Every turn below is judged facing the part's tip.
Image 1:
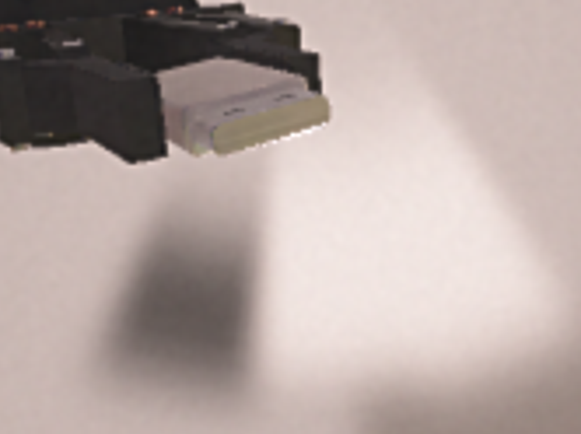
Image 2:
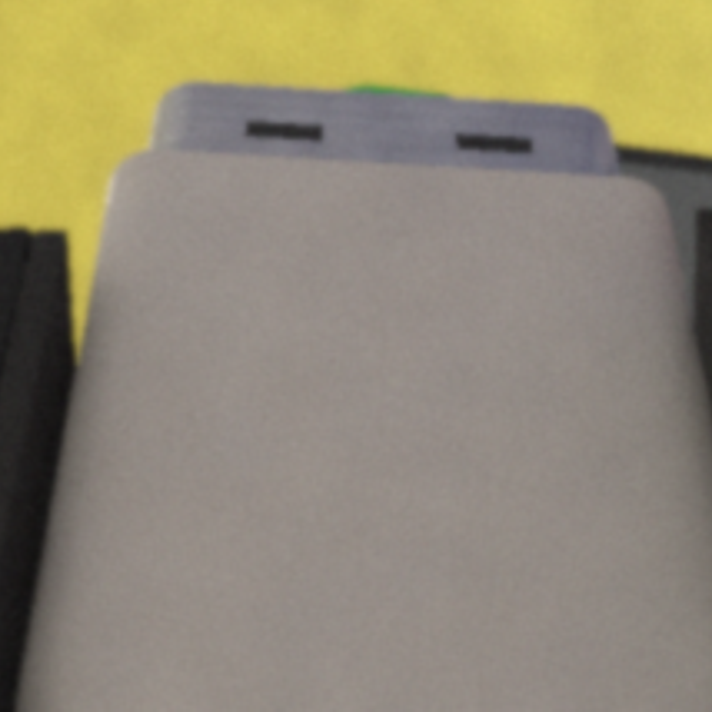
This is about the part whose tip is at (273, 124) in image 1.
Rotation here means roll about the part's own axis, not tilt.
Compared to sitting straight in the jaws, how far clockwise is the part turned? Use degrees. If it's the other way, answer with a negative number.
-6

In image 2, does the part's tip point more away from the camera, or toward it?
away
